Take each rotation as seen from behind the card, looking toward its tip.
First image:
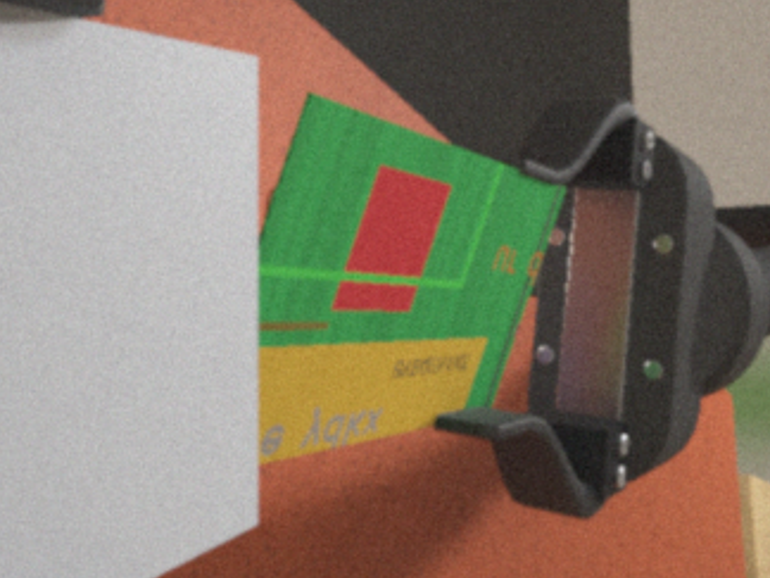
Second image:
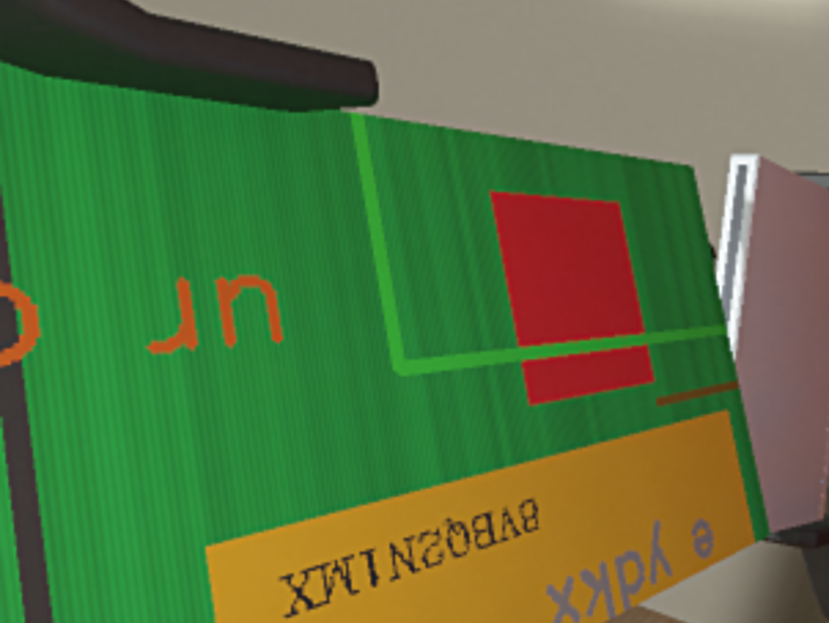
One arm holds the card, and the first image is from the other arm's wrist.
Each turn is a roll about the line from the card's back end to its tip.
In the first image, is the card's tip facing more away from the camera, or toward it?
Toward
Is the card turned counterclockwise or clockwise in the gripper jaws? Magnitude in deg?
Counterclockwise, 15 degrees
